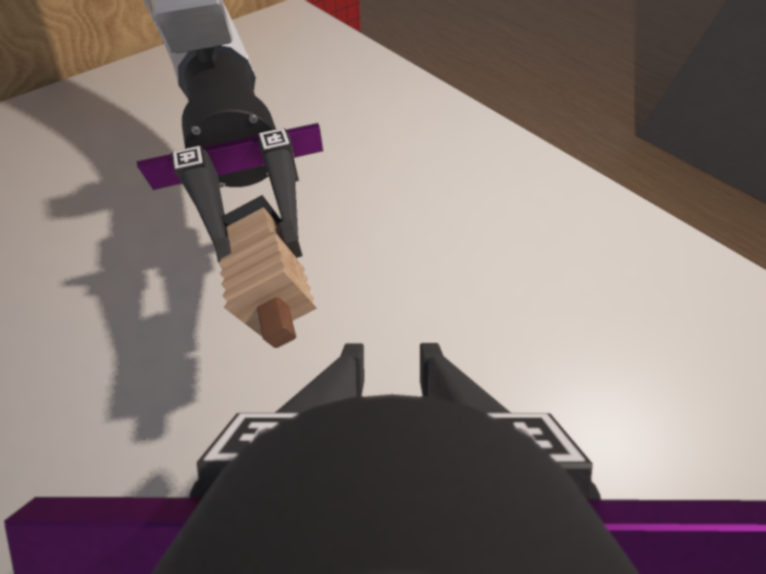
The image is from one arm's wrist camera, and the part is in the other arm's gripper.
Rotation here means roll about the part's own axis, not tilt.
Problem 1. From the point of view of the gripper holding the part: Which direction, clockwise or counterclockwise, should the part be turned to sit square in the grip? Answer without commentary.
counterclockwise
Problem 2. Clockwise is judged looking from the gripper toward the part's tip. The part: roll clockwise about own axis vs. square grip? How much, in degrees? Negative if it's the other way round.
+17
